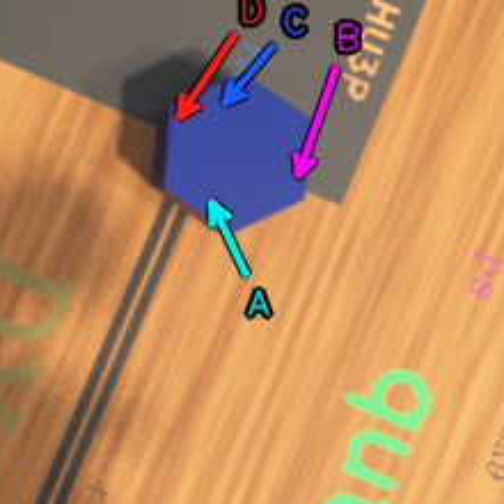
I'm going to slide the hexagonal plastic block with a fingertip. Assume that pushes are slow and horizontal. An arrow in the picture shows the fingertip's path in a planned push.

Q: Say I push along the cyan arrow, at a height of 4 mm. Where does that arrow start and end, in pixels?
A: From (245, 273) to (212, 203)

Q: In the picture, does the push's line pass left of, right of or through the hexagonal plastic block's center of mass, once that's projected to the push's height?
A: Left of it

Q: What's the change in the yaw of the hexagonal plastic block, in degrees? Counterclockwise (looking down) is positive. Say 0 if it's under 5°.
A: -19
